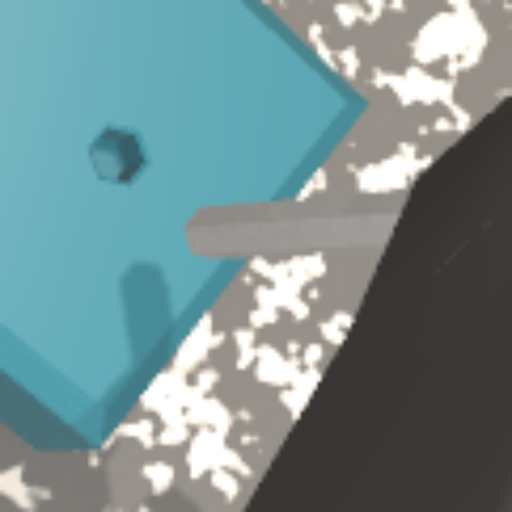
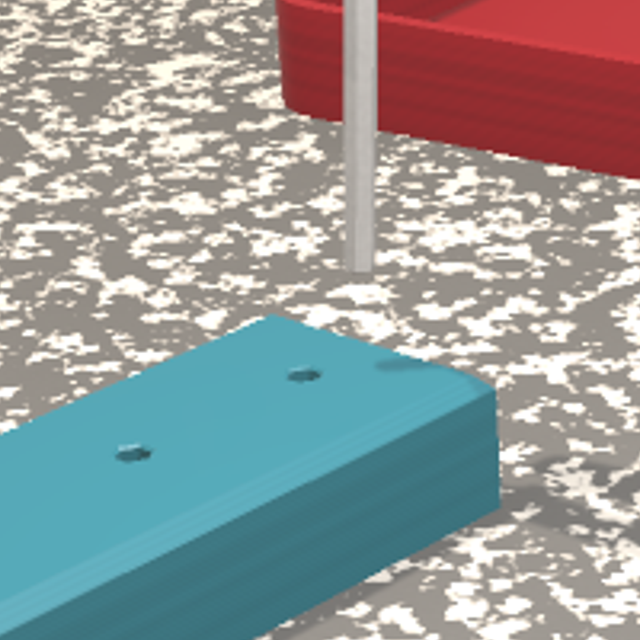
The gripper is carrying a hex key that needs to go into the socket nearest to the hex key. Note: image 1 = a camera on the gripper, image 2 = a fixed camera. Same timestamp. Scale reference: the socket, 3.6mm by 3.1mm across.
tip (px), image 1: (206, 233)
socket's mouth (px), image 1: (119, 154)
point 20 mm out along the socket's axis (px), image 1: (242, 111)
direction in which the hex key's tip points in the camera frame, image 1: [-0.58, 0.03, 0.81]
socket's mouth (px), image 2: (303, 373)
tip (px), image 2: (359, 269)
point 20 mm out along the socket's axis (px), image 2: (290, 179)
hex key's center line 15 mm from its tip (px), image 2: (360, 117)
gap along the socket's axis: 10.0 mm
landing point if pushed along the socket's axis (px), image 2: (365, 365)
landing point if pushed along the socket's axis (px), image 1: (147, 247)
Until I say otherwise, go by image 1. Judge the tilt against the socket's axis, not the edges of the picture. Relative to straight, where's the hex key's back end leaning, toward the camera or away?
It's leaning away from the camera.
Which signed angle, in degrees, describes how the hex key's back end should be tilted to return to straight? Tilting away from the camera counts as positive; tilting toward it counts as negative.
-3.0°
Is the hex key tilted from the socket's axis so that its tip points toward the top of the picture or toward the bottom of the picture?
up
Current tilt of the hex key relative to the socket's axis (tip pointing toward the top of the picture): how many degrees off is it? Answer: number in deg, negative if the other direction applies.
4.5
